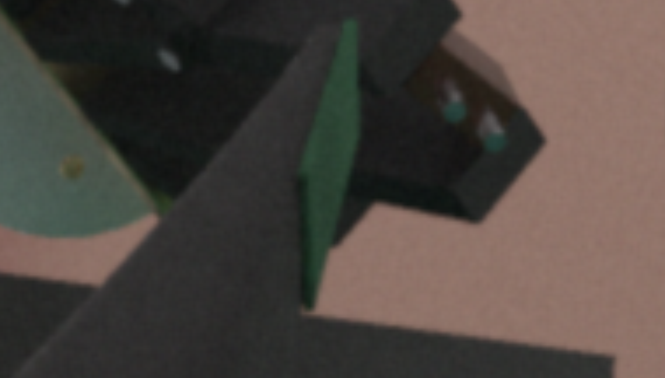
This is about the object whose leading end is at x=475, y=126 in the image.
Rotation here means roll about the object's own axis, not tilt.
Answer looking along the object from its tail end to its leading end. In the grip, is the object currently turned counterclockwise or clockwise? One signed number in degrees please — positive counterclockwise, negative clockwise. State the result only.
-16

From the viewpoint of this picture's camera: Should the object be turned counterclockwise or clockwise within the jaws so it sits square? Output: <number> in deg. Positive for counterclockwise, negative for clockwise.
-16

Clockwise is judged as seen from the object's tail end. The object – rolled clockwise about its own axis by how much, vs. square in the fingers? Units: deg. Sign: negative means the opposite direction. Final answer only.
16
